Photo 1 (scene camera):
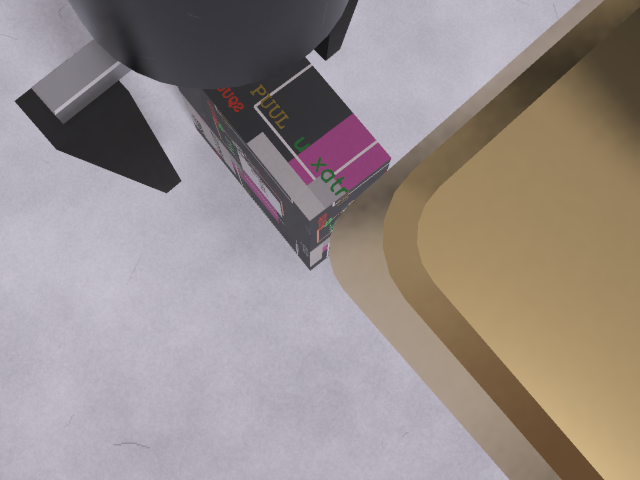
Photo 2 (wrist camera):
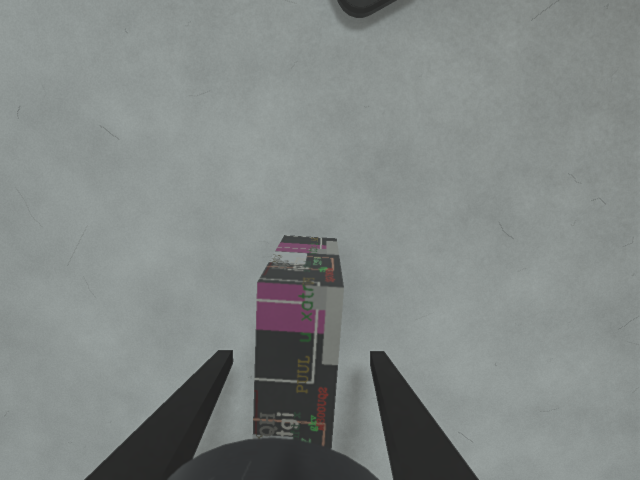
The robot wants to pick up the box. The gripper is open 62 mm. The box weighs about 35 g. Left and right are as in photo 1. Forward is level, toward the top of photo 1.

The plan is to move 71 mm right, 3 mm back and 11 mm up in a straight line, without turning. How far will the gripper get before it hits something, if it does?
About 24 mm
